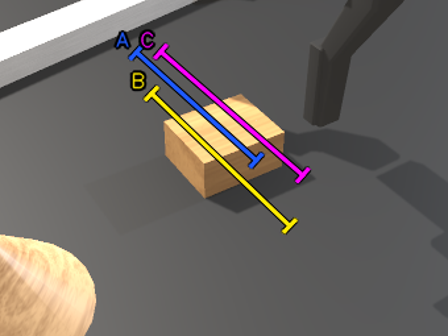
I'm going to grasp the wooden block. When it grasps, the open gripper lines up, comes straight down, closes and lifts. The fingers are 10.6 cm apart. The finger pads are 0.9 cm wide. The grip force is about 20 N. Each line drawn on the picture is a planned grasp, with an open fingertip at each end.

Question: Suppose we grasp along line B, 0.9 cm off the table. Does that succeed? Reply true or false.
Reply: true
